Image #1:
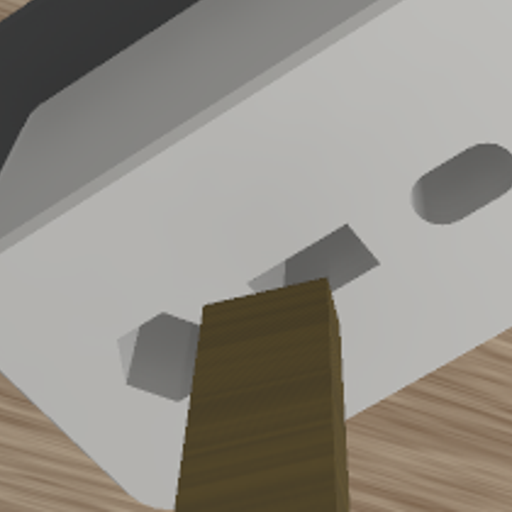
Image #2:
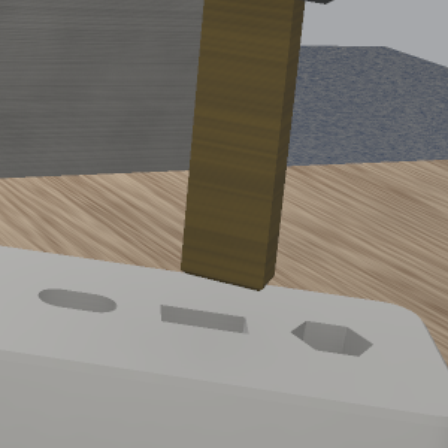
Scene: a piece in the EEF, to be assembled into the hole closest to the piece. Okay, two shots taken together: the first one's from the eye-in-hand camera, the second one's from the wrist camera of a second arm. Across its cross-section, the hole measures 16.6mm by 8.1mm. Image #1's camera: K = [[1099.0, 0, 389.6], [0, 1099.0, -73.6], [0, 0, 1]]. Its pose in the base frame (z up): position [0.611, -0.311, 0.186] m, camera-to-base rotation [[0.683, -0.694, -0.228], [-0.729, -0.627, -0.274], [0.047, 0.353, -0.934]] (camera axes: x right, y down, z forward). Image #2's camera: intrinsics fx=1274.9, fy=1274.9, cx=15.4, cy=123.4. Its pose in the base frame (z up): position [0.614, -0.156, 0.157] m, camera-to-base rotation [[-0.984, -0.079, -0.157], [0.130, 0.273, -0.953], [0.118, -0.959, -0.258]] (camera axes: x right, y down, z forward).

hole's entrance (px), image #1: [313, 273]
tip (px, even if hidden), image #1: [272, 310]
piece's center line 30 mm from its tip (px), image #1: [264, 493]
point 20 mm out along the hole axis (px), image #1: [310, 382]
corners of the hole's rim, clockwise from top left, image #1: [246, 283], [346, 223], [380, 263], [281, 321]
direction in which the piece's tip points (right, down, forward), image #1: [-0.08, -0.27, 0.96]
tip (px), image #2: [226, 277]
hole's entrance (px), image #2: [203, 319]
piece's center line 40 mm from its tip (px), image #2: [247, 69]
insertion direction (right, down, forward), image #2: [-0.12, 0.96, 0.26]
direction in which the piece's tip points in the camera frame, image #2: [-0.04, 0.95, 0.31]
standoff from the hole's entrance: 11.2 mm
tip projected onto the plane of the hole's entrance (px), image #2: [217, 332]
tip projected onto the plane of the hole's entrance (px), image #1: [276, 254]

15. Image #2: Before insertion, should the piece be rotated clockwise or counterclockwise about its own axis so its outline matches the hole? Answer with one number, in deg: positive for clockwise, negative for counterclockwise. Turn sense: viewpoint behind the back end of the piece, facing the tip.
-22

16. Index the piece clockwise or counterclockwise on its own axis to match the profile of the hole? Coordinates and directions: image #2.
counterclockwise

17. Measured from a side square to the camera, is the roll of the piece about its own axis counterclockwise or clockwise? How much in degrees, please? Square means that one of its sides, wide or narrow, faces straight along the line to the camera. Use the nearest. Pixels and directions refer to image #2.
clockwise, 17 degrees

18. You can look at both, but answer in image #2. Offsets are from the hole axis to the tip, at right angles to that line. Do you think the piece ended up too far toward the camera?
Yes

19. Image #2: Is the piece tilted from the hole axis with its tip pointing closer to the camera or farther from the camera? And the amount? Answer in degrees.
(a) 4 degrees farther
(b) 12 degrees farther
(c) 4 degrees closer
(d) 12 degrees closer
a

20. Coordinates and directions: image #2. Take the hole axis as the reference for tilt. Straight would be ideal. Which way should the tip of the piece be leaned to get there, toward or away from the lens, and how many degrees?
Toward the lens, 4°

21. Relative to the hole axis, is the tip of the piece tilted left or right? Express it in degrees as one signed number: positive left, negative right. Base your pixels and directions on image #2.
-4

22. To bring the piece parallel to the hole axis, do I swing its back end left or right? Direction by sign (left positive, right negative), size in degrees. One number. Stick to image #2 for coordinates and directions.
-4

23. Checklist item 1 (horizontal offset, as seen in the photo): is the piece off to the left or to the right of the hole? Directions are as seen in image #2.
Right

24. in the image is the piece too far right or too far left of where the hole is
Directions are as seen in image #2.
too far right
